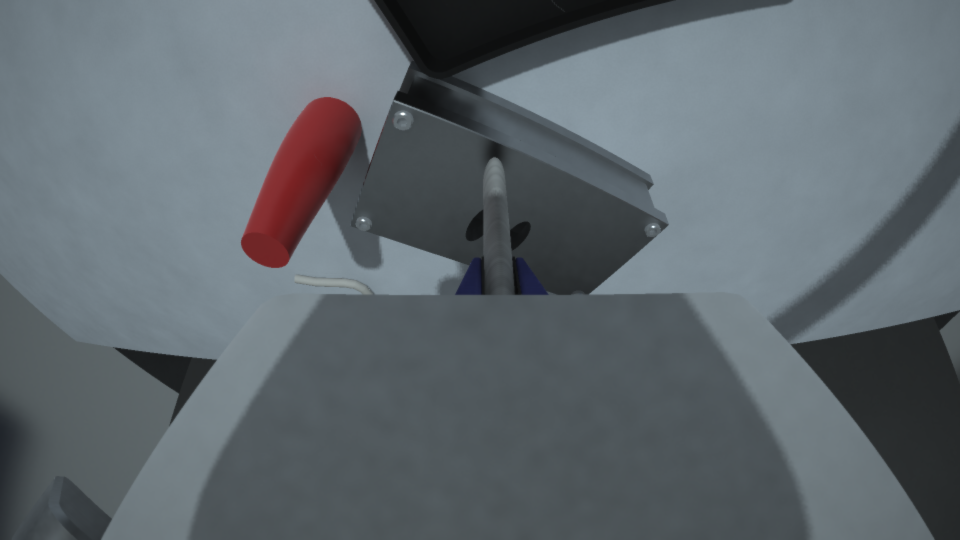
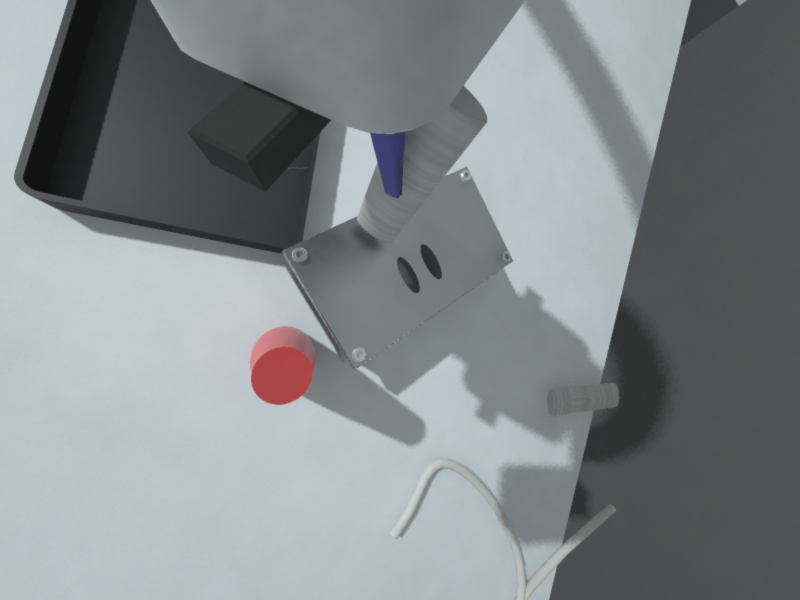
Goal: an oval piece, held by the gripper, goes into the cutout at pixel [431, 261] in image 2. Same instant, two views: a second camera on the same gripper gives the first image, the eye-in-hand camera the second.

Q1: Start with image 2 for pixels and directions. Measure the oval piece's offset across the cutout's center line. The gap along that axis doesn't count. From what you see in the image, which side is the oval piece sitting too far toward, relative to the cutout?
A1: The left

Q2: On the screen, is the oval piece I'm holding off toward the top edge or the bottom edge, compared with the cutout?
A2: top

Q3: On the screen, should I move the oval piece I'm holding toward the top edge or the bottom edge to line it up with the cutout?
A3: bottom

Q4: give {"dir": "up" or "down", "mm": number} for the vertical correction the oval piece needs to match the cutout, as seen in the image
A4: {"dir": "down", "mm": 11}

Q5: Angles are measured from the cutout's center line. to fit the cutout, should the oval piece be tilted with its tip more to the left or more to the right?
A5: left

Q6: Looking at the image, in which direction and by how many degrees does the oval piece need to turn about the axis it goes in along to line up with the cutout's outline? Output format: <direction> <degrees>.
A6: clockwise 25.7

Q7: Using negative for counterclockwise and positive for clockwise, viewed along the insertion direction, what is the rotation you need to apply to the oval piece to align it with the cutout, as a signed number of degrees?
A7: +25.7°

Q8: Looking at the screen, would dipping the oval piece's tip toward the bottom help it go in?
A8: No
